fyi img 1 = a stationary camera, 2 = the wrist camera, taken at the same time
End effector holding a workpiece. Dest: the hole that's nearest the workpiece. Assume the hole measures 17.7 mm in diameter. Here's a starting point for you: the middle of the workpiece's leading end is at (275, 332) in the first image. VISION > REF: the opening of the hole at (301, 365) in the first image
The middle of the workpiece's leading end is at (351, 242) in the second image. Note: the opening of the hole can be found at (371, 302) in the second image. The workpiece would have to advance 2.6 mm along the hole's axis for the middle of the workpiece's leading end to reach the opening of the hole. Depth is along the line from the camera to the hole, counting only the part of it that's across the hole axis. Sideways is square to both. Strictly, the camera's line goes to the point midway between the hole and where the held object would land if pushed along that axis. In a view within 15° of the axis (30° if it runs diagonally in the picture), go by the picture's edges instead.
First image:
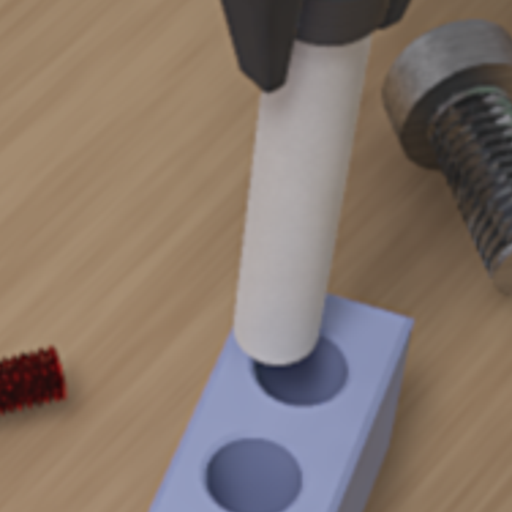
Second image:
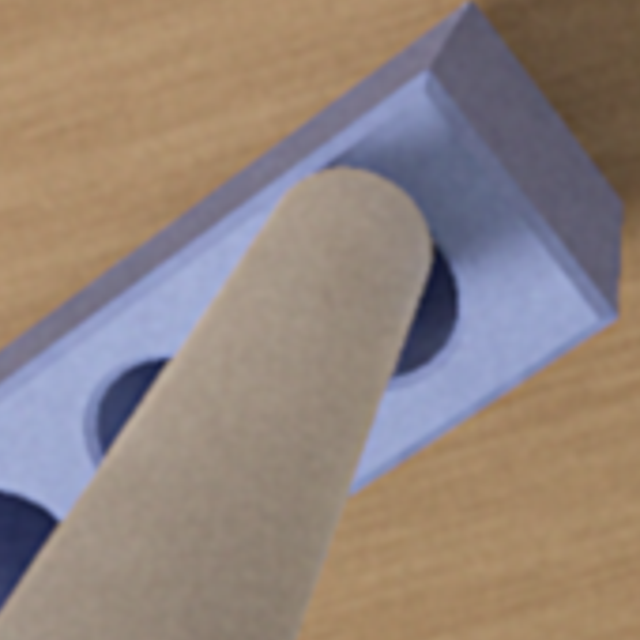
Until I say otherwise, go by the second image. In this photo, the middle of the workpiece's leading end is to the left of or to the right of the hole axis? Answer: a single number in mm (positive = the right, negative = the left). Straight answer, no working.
-4.4
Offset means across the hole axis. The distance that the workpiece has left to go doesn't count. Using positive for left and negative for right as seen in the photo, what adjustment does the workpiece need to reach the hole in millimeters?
-4.4 mm
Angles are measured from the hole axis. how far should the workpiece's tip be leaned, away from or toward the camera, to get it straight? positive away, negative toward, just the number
+2.1°
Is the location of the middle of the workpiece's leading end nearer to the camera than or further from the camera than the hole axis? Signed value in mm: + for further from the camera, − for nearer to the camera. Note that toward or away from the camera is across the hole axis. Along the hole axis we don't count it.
-5.8
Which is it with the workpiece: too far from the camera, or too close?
Too close to the camera, 5.8 mm.
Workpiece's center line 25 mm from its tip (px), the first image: (288, 244)
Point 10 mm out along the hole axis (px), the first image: (306, 330)
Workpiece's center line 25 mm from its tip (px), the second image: (297, 350)
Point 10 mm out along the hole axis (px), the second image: (354, 340)
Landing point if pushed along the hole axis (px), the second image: (356, 234)
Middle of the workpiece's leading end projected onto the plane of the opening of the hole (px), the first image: (274, 341)
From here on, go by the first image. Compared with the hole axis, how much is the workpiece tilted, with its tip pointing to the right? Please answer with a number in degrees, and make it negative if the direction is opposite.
-1.3
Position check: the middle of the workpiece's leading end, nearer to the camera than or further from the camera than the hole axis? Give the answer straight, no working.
Further
